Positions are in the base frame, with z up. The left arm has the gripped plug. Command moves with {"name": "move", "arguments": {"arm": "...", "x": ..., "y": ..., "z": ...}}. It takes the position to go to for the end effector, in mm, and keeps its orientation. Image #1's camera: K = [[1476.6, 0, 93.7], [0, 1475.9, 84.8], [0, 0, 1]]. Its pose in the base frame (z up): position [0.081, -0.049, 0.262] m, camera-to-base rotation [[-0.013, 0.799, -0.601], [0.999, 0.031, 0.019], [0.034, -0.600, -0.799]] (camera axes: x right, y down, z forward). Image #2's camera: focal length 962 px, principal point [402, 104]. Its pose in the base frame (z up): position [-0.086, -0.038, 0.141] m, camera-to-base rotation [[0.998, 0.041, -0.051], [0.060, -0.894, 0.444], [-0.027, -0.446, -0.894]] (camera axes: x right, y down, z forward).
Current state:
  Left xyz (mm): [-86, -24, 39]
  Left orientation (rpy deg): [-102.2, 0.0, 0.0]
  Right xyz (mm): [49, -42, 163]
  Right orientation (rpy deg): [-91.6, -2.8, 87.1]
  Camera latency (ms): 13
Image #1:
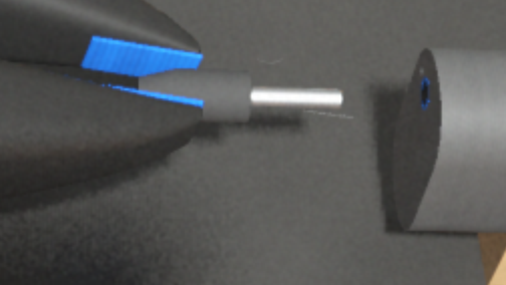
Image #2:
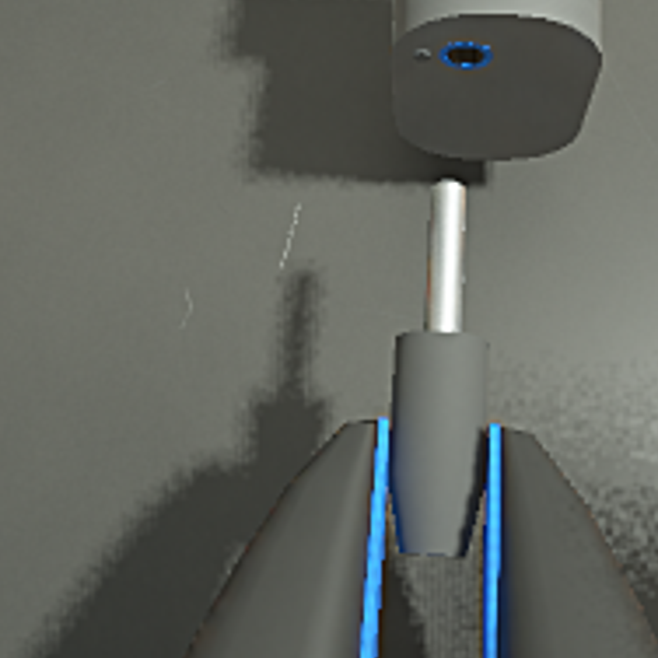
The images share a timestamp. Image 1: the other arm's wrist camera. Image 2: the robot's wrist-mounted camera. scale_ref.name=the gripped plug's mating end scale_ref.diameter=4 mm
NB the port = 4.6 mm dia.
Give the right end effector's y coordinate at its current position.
-42 mm
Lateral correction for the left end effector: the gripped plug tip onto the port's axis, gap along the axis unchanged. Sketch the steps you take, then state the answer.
Now at [-86, -24, 39]
Move by [1, 0, 4]
x: -86 + 1 = -85
y: -24 + 0 = -24
z: 39 + 4 = 43
Answer: {"name": "move", "arguments": {"arm": "left", "x": -85, "y": -24, "z": 43}}
